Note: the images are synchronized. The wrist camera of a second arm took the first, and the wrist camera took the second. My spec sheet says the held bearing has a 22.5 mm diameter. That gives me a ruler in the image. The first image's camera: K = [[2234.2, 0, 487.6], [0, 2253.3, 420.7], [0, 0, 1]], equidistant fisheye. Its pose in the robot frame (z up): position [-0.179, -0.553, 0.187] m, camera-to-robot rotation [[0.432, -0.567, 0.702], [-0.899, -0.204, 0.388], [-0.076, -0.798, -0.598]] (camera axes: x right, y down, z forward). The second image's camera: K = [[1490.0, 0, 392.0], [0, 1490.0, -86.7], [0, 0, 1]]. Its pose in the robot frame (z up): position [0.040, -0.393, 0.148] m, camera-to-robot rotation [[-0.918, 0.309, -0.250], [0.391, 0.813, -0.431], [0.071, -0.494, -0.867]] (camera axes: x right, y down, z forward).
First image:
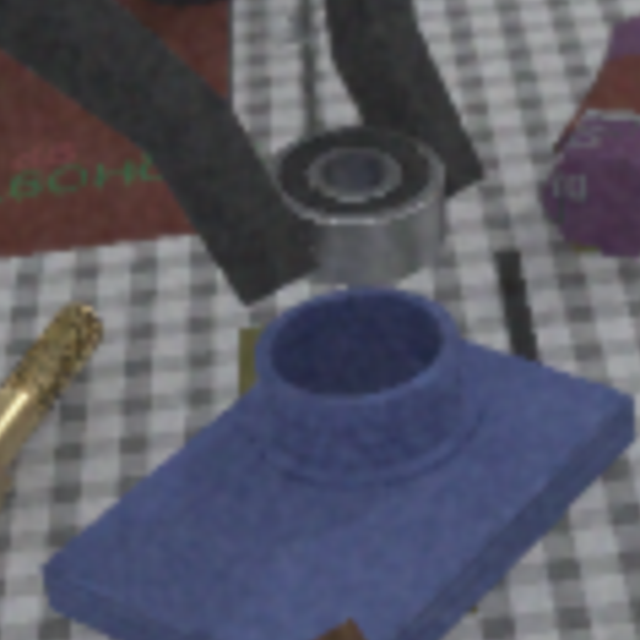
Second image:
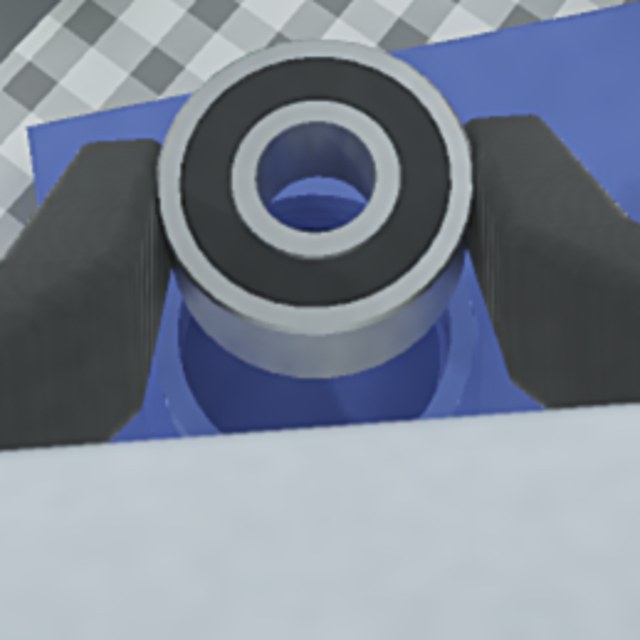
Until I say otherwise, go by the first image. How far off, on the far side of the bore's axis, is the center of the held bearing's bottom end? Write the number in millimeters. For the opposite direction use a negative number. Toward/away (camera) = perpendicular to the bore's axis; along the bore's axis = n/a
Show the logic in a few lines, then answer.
The first image: leading end at (355,236), bore at (356,344)
The second image: leading end at (318,229), bore at (315,325)
Let g be the gap along the axis, d the offset away from the first image's camera, and s the offset to the right in the first image
s ≈ 1.7 mm
In the first image it looks 13.4 mm out along the axis: 0.83 g + 0.56 d = 13.4
In the second image it looks 7.0 mm out along the axis: 0.25 g - 0.84 d + 0.49 s = 7.0
Solving: g = 17.6 mm, d = -2.1 mm
Final answer: -2.1

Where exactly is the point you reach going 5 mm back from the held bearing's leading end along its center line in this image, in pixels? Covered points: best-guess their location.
(355,202)

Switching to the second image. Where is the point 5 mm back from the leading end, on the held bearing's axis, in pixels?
(317,202)

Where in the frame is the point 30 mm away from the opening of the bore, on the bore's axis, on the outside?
(326,212)

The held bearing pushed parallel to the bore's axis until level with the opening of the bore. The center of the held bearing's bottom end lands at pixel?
(313,293)

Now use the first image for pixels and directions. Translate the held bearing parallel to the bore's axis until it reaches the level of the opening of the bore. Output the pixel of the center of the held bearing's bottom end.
(370,351)

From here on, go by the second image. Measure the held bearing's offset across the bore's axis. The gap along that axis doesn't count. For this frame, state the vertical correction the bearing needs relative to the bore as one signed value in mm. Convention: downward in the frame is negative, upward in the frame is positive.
-2.7 mm

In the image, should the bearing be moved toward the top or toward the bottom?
Bottom
